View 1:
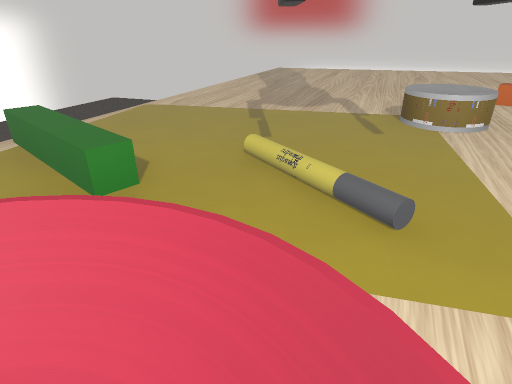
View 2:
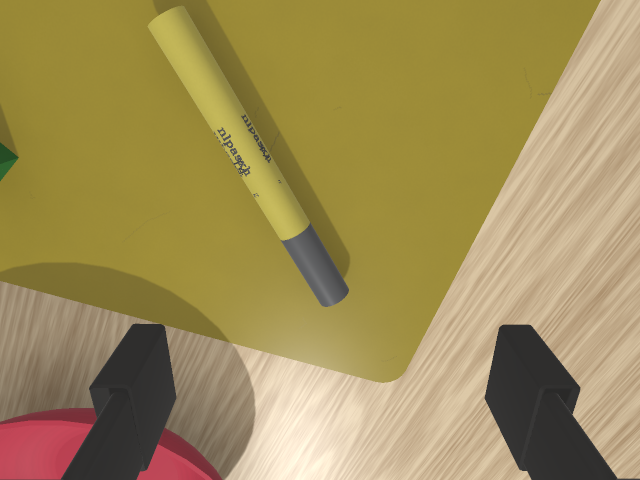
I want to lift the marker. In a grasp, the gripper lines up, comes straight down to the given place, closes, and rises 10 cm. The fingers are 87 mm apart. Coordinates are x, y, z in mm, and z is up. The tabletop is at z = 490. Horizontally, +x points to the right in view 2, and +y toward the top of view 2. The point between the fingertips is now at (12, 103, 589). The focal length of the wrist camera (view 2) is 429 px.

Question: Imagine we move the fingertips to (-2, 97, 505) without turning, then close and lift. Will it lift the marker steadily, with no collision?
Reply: No.
